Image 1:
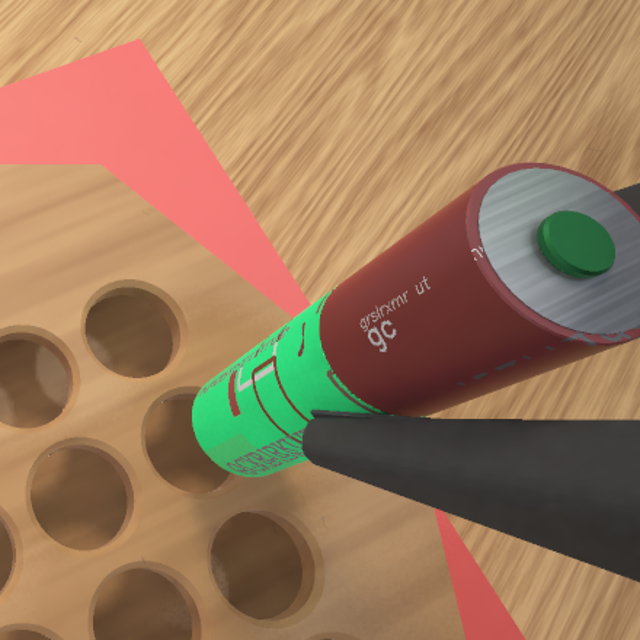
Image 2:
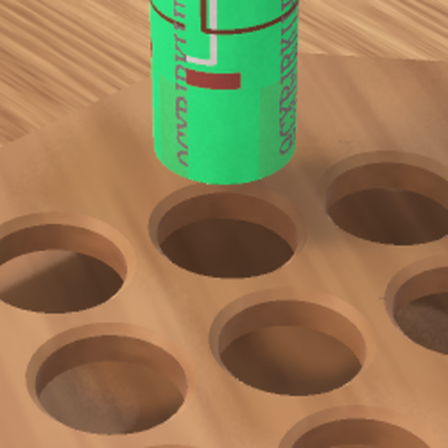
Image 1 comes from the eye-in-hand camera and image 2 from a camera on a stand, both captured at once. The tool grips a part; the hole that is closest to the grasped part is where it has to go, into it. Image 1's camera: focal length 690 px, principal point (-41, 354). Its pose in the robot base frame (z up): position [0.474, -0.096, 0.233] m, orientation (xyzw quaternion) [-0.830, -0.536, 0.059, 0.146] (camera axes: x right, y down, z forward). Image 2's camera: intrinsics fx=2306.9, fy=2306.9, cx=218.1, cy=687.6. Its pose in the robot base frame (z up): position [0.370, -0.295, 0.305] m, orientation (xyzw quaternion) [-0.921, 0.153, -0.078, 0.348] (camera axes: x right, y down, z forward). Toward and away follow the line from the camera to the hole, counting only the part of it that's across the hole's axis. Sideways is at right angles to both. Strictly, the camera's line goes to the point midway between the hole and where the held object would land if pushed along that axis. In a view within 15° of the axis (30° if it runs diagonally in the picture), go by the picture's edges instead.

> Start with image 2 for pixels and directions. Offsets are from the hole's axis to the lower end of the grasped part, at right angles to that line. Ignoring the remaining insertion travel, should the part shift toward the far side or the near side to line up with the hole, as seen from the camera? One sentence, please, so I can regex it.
It should shift toward the near side.

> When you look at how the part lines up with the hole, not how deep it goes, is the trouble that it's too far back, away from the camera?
Yes

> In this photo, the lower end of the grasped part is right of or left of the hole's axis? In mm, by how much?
1 mm left

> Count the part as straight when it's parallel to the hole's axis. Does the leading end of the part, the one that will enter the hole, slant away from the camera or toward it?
toward

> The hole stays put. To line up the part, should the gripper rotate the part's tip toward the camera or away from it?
Rotate the tip 1.7° away from the camera.

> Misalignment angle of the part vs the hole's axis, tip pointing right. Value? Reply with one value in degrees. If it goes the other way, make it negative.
2.5

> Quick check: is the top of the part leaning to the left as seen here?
Yes.
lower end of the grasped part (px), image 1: (243, 424)
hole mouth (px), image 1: (197, 441)
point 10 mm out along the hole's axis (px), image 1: (216, 431)
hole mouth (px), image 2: (228, 228)
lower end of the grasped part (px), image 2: (224, 145)
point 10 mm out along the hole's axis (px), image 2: (230, 173)
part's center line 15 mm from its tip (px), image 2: (224, 55)
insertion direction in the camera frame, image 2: [-0.04, 0.67, 0.75]
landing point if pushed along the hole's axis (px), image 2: (222, 207)
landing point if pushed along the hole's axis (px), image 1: (219, 435)

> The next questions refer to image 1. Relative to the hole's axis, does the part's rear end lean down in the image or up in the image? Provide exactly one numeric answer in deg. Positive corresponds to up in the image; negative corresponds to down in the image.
1.8

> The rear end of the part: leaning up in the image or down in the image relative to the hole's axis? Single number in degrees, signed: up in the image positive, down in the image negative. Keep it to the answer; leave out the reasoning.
1.8
